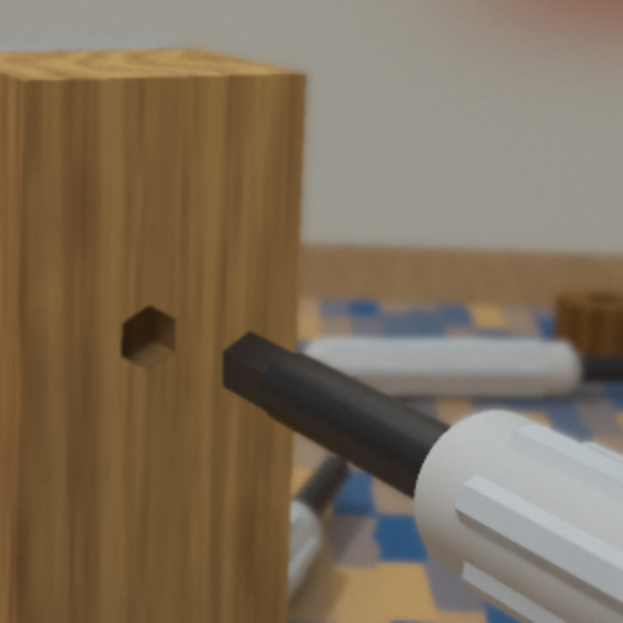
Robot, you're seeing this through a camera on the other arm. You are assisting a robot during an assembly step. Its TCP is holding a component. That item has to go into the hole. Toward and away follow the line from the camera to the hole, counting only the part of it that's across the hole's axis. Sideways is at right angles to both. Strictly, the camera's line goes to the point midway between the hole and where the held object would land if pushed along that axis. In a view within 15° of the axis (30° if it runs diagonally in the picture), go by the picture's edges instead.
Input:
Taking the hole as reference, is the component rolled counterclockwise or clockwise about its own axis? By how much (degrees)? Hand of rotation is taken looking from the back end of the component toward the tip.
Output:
counterclockwise, 3°
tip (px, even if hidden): [248, 364]
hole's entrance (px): [148, 338]
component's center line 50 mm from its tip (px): [520, 510]
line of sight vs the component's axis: 31°
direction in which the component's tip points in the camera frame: [-0.40, -0.15, 0.90]
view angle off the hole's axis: 28°
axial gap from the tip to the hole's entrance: 25.3 mm
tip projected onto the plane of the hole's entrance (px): [150, 311]
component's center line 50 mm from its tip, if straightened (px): [520, 510]
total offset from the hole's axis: 3.1 mm
